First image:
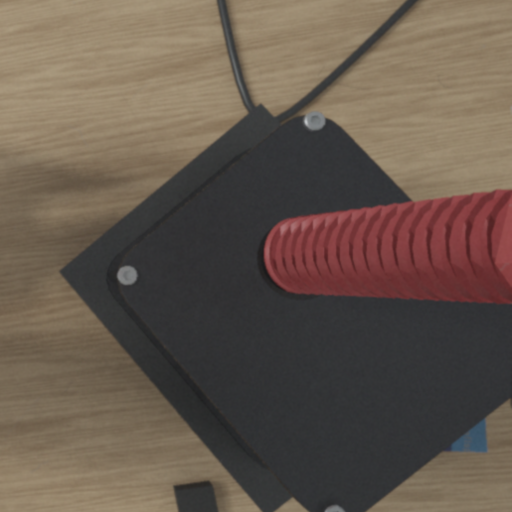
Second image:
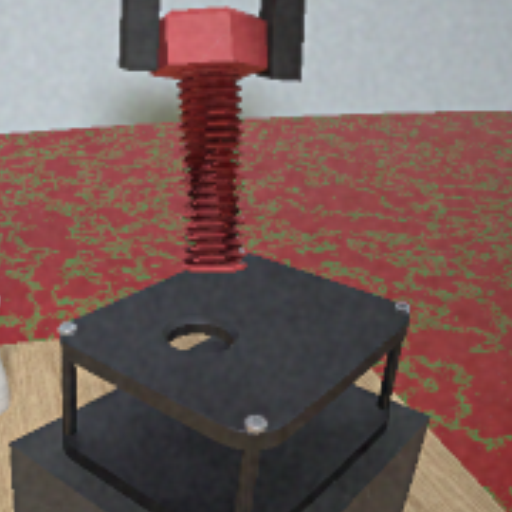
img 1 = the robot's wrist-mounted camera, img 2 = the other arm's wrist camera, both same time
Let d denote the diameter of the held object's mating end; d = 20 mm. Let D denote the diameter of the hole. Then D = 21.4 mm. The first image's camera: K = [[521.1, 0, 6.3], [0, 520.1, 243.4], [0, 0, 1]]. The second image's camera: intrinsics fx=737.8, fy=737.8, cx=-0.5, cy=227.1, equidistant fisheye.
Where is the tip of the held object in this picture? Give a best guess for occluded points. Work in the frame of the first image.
(295, 254)
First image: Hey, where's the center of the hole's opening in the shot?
(299, 259)
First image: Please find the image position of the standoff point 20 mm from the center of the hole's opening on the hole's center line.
(333, 256)
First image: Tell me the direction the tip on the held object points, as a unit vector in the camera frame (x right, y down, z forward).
[-0.21, 0.05, 0.98]
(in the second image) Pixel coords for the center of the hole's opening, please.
(200, 333)
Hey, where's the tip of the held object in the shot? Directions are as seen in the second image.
(214, 268)
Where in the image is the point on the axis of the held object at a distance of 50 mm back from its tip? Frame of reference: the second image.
(209, 97)
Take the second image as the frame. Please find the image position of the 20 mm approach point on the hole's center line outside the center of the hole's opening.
(204, 277)
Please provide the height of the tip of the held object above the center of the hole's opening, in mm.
28.8 mm
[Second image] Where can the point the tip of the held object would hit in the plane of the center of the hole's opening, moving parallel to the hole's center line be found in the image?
(208, 354)
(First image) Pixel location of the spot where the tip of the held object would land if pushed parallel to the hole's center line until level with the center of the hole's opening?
(254, 258)
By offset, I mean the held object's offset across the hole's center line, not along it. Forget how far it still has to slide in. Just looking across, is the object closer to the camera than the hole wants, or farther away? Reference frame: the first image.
closer
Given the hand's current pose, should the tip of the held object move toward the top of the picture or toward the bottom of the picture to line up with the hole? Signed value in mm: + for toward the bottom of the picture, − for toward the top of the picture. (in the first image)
1.3
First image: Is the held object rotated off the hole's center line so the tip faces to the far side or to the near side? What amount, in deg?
Near side, 18°
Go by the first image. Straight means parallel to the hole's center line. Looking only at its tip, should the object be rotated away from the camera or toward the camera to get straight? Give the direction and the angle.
Away from the camera, 18°
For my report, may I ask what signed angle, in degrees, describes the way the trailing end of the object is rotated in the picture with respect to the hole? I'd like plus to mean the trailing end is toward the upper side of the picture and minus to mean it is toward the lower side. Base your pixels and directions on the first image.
-2°
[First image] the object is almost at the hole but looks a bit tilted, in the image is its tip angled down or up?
its tip is angled up.
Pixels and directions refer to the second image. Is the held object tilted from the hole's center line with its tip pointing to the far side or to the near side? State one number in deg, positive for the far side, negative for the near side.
-18
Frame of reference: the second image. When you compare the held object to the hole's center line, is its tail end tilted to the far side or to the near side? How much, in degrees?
Far side, 18°
